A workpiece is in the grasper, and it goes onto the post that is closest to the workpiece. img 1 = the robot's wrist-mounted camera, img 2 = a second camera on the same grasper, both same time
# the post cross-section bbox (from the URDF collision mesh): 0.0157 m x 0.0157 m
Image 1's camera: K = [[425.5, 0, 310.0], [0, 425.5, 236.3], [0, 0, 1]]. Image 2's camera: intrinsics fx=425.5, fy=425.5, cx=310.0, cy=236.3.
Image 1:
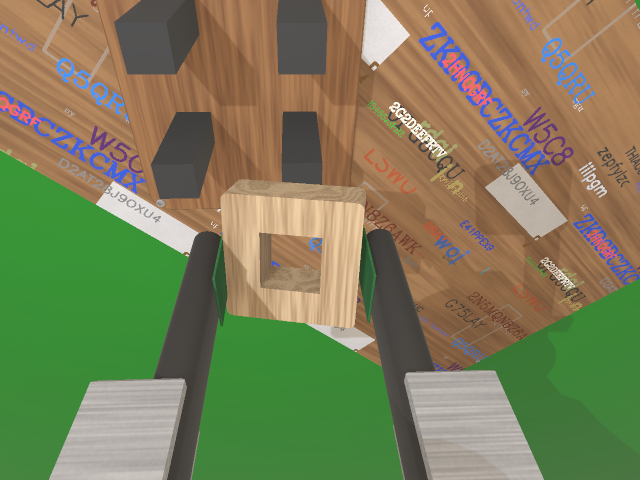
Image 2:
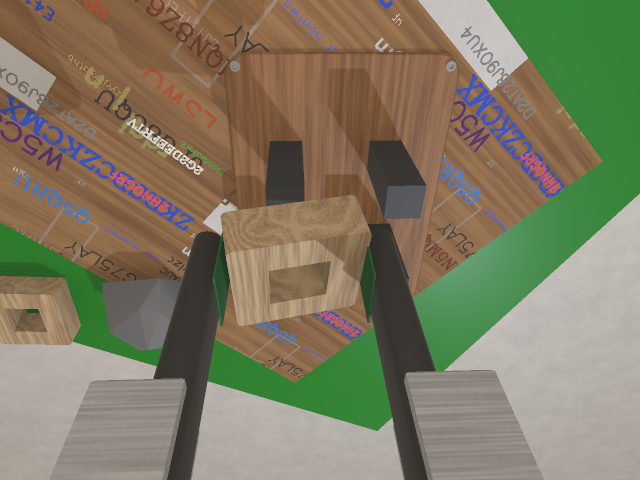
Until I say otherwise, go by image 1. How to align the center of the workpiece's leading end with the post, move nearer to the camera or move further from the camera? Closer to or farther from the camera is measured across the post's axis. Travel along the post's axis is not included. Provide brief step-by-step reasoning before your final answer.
Image 1: leading end at (299,243), post at (302,180)
Image 2: leading end at (289,245), post at (285,204)
Let g be the gap along the axis, d the offset away from image 1's camera, and s the offset to the right in image 1
s ≈ -1.9 mm
In image 1 it looks 20.9 mm out along the axis: 0.54 g + 0.84 d + 0.01 s = 20.9
In image 2 it looks 14.1 mm out along the axis: 0.5 g - 0.86 d + 0.06 s = 14.1
Solving: g = 33.8 mm, d = 3.1 mm
Answer: Nearer

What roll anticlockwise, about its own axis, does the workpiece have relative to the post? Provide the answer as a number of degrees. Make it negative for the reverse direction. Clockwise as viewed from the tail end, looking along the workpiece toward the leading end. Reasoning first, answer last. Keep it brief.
Across its leading end, its midline runs from (238,237) to (361,248)
Matched to the post, that would run from (238,237) to (361,248)
So it's rolled about 0°
Answer: 0

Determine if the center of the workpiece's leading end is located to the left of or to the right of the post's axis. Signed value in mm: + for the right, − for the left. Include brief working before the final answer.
Leading end at (299,243), post at (302,180)
Gap along the axis ≈ 33.9 mm
Pushed straight on, it lands at (297,188)
Its miss has a component of 4.8 px to the left
Scale that way ≈ 2.52 px/mm
Offset = 4.8 / 2.52 = 1.9 mm
Answer: -1.9

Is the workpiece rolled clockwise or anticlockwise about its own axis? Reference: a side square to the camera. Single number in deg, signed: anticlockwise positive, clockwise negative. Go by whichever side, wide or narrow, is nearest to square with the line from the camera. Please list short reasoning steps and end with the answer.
Across its leading end, its midline runs from (238,237) to (361,248)
Square to the camera, that would run from (241,218) to (356,267)
So it's rolled about 20° anticlockwise
Answer: 20

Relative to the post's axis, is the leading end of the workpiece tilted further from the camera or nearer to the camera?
Further

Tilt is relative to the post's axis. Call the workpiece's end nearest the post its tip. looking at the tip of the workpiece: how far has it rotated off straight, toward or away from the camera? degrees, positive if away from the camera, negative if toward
+17°

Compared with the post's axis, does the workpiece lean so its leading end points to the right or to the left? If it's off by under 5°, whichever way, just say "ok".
Right
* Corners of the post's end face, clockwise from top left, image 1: (281,163), (322,163), (321,196), (282,197)
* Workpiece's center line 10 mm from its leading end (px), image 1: (293,256)
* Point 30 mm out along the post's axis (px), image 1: (304,228)
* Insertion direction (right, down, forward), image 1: [-0.04, -0.64, 0.77]
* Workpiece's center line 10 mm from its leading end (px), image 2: (295,269)
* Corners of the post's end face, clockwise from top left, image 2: (265,187), (304,186), (304,220), (267,220)
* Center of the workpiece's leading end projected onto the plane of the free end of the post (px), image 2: (289,196)

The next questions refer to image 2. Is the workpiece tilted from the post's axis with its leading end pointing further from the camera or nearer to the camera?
Nearer

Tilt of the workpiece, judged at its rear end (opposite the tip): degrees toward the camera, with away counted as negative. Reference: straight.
-16°
